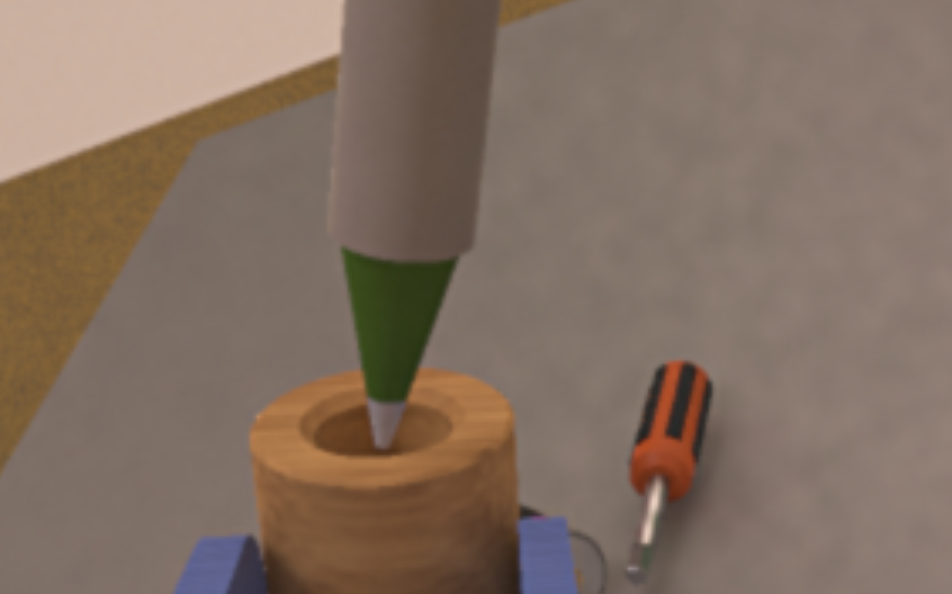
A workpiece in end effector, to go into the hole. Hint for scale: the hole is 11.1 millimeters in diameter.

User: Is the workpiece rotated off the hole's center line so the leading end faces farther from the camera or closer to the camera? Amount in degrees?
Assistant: 1 degree farther
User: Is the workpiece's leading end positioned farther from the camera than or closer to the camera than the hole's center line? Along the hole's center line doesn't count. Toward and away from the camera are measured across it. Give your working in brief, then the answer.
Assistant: Leading end at x=382, y=444, hole at x=382, y=419
Gap along the axis ≈ 1.4 mm
Pushed straight in, it lands at x=384, y=461
Its miss has a component of 41.6 px closer to the camera
Scale that way ≈ 5.74 px/mm
Offset = 41.6 / 5.74 = 7.2 mm
Final answer: Closer
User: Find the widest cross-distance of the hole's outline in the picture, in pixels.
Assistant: 139
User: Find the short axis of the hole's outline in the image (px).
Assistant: 60
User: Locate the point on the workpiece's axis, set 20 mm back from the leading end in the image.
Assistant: x=405, y=198
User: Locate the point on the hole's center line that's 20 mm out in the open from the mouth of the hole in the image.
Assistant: x=362, y=182
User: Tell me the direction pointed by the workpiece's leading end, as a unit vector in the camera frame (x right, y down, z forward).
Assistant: [-0.13, 0.91, 0.39]
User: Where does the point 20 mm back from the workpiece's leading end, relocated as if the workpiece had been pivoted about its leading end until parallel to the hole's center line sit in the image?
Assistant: x=361, y=195
